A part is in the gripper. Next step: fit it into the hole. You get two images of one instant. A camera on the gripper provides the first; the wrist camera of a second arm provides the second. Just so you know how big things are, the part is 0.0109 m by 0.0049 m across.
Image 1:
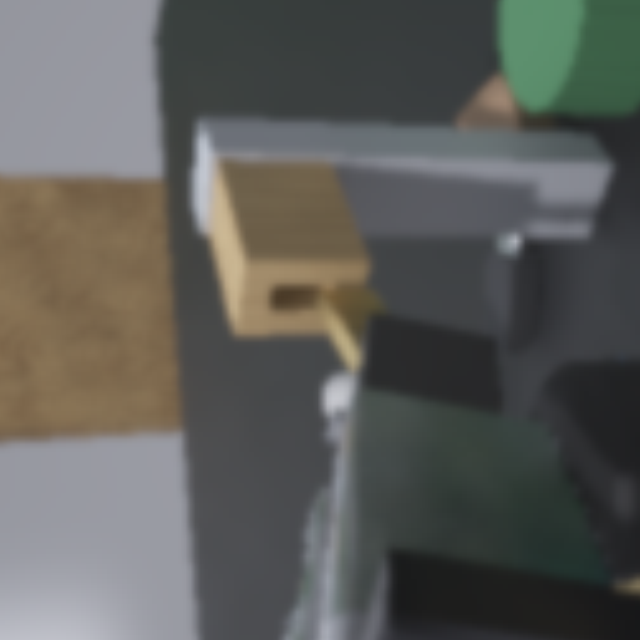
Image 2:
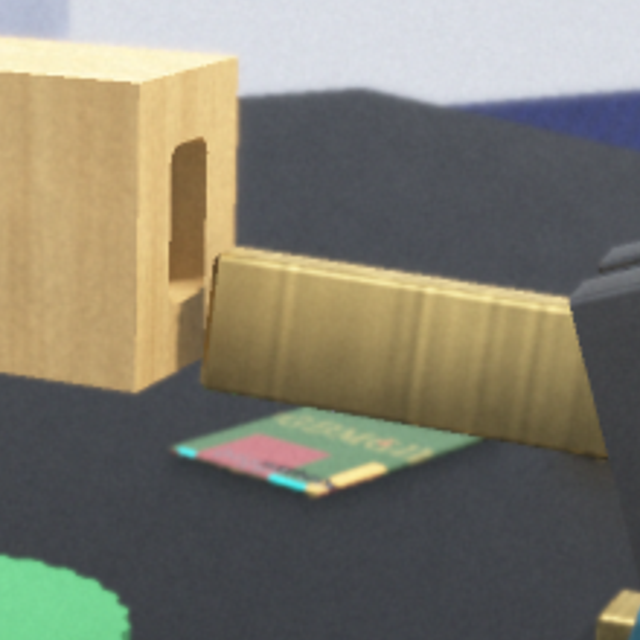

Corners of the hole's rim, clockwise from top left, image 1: (271, 284), (337, 283), (332, 310), (267, 311)
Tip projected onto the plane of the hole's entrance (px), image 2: (191, 313)
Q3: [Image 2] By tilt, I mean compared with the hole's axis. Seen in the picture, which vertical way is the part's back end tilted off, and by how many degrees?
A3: Down, 2°
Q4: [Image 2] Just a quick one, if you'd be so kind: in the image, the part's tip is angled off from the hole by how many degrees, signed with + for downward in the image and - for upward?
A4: -2°
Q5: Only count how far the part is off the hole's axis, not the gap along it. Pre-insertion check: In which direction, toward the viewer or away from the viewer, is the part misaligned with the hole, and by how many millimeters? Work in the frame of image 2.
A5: Away from the viewer, 2.7 mm
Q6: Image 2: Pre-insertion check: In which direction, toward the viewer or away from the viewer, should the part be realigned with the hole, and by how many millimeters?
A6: Toward the viewer, 2.7 mm
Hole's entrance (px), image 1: (302, 297)
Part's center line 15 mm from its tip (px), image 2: (400, 347)
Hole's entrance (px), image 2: (188, 220)
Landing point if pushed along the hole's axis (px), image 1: (342, 293)
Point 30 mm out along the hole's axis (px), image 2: (564, 264)
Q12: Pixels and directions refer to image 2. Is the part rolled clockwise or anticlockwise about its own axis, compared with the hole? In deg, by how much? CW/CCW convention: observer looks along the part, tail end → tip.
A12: 4° clockwise
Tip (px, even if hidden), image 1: (344, 299)
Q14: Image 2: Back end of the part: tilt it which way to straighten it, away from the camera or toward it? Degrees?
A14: Toward the camera, 10°
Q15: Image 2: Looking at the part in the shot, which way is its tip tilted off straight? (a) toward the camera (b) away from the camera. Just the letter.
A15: a
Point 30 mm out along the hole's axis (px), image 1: (337, 407)
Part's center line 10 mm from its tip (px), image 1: (362, 326)
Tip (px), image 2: (213, 316)
